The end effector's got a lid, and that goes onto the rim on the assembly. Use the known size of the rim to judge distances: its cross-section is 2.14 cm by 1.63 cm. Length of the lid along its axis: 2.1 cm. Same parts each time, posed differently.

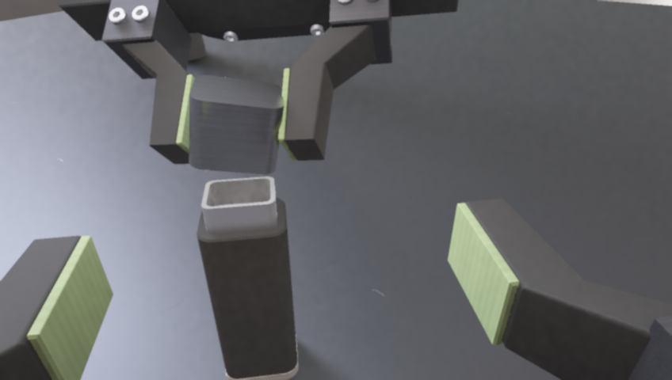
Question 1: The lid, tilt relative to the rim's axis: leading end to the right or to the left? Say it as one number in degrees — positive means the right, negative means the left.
-10
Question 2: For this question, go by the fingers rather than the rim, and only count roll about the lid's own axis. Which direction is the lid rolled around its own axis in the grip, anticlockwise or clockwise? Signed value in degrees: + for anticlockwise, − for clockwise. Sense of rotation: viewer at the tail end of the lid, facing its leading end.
16
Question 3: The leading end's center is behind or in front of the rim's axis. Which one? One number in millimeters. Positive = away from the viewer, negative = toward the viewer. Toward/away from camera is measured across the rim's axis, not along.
5

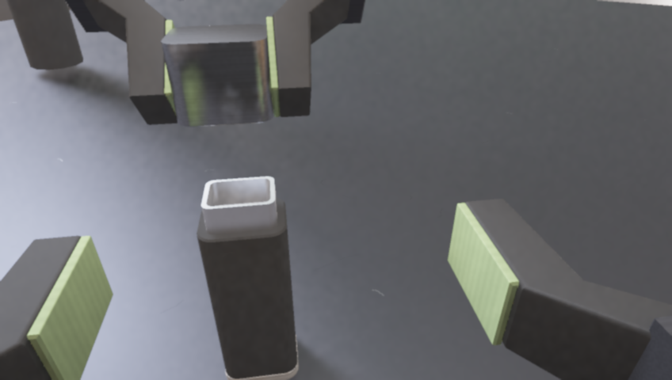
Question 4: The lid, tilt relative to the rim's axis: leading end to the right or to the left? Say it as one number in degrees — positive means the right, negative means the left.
0
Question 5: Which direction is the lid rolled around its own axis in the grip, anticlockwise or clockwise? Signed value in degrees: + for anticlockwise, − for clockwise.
0
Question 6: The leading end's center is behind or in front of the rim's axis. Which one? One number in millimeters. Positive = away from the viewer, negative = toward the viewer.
0

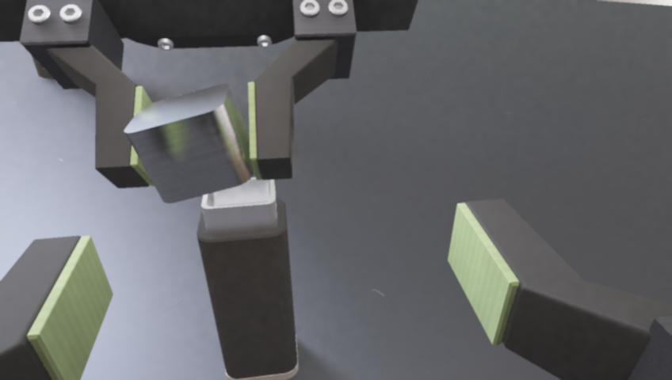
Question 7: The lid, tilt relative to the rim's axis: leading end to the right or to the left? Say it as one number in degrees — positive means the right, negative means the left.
13
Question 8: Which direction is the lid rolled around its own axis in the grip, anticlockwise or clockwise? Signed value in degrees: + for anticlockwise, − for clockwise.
-1
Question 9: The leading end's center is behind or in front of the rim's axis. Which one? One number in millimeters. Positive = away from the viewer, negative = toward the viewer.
-9

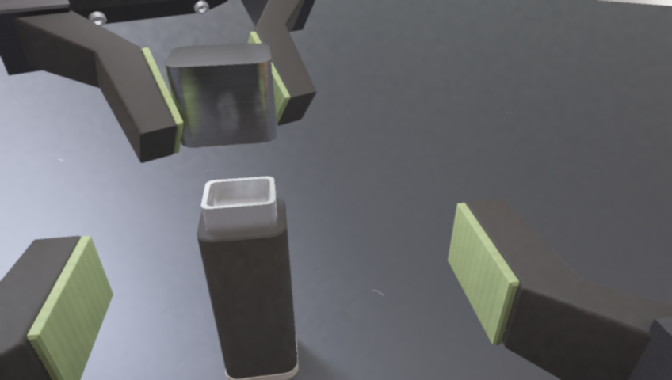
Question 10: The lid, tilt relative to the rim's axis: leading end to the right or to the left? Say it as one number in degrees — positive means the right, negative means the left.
0
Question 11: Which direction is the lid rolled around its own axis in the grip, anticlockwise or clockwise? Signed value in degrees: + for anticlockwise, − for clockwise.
-27
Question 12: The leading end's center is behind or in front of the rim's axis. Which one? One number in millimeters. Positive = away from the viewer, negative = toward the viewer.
-3

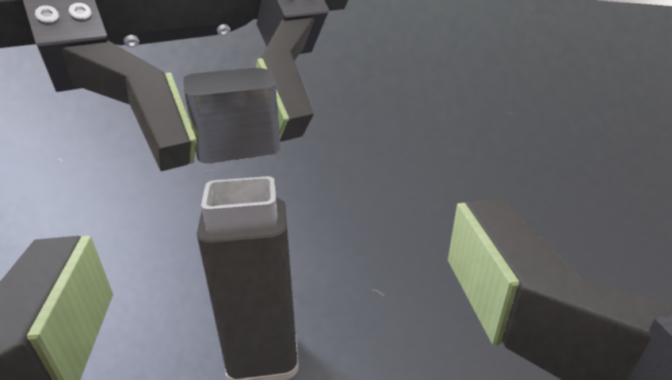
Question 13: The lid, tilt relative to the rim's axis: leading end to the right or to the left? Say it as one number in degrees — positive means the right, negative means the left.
0
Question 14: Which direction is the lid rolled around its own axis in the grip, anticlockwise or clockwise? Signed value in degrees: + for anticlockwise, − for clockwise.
-14
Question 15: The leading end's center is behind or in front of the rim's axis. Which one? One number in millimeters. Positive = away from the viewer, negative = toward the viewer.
9
